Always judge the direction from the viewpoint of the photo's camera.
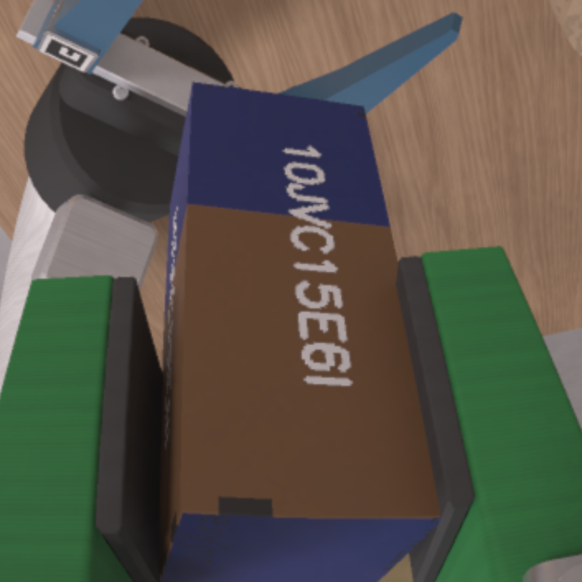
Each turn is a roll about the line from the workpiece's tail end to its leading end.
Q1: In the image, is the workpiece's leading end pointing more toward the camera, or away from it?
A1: Away
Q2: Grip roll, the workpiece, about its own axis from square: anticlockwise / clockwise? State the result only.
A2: Clockwise
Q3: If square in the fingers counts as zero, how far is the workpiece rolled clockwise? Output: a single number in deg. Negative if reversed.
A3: 14.6
